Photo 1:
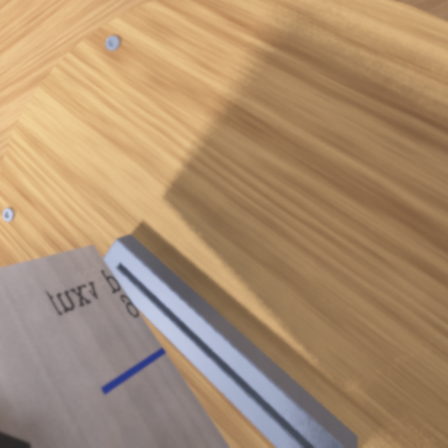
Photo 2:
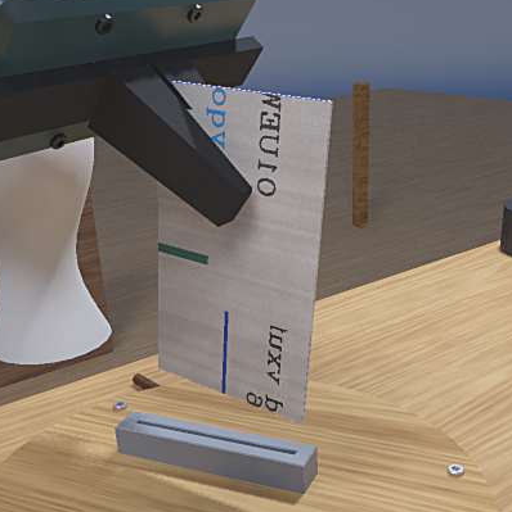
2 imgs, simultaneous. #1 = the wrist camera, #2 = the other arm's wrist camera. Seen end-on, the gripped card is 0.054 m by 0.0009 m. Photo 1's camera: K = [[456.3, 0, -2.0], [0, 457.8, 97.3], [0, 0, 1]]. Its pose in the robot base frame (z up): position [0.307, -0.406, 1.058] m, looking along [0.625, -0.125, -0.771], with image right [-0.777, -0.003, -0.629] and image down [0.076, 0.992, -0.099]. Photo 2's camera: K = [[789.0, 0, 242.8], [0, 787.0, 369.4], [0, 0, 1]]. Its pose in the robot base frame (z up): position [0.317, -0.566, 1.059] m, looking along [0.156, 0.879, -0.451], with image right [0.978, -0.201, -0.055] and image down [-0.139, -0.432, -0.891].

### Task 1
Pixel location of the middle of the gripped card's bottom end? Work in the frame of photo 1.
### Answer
(160, 346)
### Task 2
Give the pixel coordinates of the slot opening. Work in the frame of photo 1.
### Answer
(203, 346)
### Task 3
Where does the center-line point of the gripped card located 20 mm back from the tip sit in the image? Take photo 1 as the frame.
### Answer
(115, 375)
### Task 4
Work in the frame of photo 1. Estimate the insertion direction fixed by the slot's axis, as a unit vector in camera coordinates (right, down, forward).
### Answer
[0.63, 0.10, 0.77]
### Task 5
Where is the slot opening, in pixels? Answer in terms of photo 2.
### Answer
(212, 436)
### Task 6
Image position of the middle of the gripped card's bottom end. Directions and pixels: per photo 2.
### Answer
(226, 394)
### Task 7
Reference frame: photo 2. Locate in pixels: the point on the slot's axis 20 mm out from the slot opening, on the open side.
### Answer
(207, 378)
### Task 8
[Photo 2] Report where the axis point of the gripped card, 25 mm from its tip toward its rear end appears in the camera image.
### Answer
(230, 316)
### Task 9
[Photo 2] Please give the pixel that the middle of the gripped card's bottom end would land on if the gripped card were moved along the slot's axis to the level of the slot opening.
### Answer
(230, 439)
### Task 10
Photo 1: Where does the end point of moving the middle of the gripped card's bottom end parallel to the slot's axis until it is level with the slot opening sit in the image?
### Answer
(182, 327)
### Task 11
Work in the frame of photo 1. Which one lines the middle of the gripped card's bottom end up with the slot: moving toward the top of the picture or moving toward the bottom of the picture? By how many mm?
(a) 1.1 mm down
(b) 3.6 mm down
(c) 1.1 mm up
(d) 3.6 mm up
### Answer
b
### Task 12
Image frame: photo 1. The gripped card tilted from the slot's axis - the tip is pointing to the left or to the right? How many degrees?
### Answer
6° right
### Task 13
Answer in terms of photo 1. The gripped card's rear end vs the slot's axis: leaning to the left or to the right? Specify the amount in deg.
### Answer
6° left
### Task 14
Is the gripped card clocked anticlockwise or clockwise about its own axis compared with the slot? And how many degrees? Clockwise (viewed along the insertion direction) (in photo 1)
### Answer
12° clockwise
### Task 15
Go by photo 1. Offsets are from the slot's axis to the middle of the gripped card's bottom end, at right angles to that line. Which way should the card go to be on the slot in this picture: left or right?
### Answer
right
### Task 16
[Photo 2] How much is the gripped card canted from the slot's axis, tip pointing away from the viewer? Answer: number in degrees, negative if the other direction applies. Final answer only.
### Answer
-1
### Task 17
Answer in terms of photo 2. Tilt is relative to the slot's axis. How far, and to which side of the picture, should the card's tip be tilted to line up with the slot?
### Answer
6° to the right
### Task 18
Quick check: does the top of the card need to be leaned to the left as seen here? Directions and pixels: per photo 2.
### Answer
Yes.
